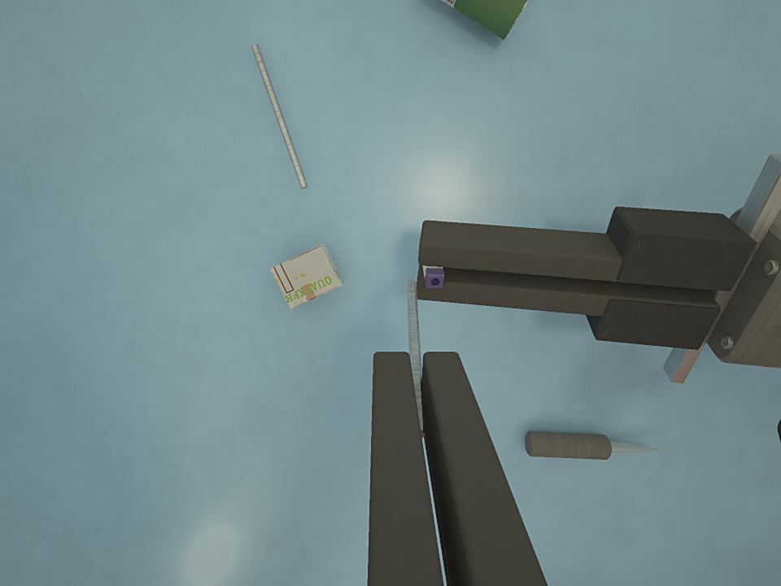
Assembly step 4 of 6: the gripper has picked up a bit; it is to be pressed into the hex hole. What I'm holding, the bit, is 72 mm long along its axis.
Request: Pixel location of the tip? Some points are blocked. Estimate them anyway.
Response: (411, 282)
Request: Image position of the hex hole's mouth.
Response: (435, 282)
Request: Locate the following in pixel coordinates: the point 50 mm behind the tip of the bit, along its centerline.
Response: (416, 374)
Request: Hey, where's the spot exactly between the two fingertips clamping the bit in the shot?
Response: (414, 384)
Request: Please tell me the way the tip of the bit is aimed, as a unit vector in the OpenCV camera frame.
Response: [0.01, -0.56, 0.83]
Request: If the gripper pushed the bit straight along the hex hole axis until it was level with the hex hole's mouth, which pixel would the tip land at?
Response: (411, 281)
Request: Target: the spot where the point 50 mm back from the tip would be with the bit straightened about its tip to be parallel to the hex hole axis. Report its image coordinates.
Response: (421, 374)
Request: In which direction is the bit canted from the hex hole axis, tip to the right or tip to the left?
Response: right
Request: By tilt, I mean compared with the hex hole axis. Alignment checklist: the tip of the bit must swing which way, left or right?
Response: left
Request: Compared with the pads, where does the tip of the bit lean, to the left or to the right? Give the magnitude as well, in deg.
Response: right, 2°
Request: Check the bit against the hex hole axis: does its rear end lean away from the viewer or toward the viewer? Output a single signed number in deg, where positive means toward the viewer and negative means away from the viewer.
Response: 0
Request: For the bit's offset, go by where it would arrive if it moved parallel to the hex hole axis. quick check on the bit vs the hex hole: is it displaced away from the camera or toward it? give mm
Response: toward the camera, 1.7 mm
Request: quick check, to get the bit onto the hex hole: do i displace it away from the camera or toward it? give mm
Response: away from the camera, 1.7 mm
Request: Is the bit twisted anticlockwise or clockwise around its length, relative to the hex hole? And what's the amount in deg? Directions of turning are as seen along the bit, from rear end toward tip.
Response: Unclear from this view: probably between 14° clockwise and 16° anticlockwise. I'd look again from closer, or from another side.
